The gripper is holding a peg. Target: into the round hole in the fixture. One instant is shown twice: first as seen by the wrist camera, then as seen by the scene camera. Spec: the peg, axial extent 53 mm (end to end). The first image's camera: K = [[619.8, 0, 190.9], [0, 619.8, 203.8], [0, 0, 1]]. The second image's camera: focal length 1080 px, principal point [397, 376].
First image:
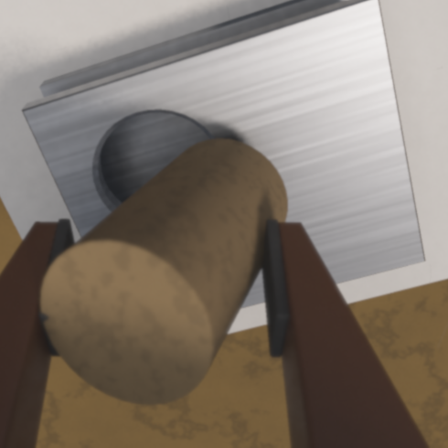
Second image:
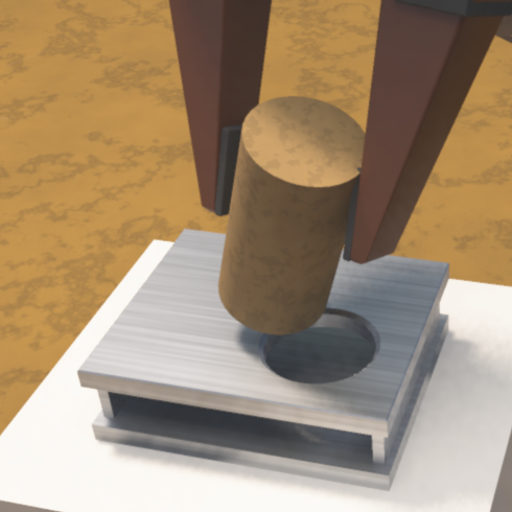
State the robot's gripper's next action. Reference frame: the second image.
Swing the peg's rear end 12° to the left and 16° away from the viewer, pivoting on its leading end. Move the peg 10 mm to the right and 11 mm toward the viewer. Then guide it straight in.
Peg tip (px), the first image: [225, 199]
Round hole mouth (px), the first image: [158, 173]
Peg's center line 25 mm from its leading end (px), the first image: [186, 247]
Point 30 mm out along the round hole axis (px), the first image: [151, 236]
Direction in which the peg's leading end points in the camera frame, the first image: [0.34, -0.37, 0.86]
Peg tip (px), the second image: [273, 290]
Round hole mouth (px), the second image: [319, 344]
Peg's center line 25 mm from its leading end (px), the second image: [287, 225]
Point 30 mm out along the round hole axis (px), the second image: [311, 246]
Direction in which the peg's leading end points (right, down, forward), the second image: [-0.23, 0.57, 0.79]
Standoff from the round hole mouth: 10 mm
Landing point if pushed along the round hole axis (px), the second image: [277, 321]
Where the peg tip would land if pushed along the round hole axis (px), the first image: [223, 181]
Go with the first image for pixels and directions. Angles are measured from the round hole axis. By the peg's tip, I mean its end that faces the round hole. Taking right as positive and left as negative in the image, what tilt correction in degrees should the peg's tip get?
-20°
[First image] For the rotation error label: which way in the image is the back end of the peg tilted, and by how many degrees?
Left, 20°
